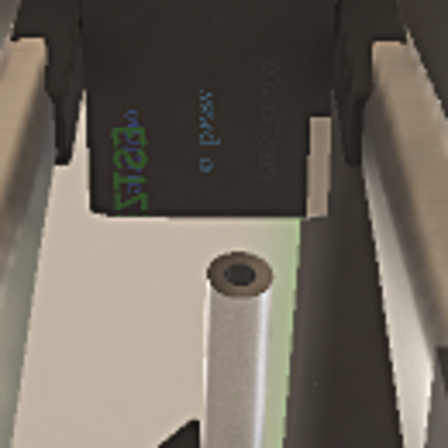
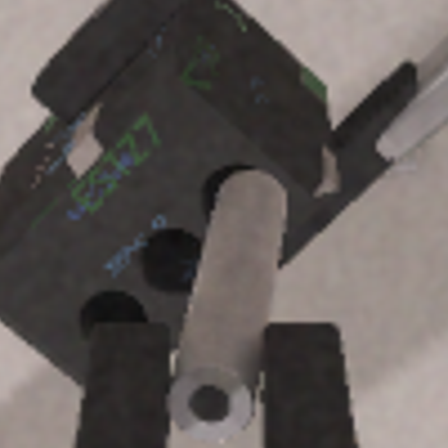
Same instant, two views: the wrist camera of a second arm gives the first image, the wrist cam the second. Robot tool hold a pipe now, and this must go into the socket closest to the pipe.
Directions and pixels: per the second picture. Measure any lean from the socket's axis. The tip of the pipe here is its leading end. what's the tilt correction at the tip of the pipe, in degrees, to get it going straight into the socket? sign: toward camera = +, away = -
-3°
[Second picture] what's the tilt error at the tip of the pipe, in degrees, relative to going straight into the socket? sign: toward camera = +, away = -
+3°
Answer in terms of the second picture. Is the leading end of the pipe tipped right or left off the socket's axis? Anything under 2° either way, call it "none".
Right
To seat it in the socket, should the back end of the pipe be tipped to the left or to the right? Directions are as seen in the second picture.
right
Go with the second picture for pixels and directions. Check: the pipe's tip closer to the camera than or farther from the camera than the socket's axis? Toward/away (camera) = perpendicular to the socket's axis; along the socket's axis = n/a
Closer
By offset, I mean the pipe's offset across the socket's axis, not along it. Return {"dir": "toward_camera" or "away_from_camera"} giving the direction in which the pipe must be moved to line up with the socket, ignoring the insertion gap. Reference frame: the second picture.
{"dir": "away_from_camera"}
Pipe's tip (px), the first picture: x=240, y=274
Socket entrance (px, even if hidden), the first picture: x=246, y=187
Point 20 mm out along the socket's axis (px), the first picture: x=244, y=315
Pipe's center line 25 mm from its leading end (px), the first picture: x=233, y=415
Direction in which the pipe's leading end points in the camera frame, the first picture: [0.01, -0.89, -0.46]
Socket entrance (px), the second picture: x=236, y=198
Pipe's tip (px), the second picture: x=252, y=203
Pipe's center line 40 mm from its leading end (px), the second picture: x=218, y=365
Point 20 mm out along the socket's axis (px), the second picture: x=234, y=258
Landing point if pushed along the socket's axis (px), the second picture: x=252, y=174
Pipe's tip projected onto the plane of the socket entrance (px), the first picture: x=241, y=204
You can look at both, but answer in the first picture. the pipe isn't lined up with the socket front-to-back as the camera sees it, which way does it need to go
back, away from the camera
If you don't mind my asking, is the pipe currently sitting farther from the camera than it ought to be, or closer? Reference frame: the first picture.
closer
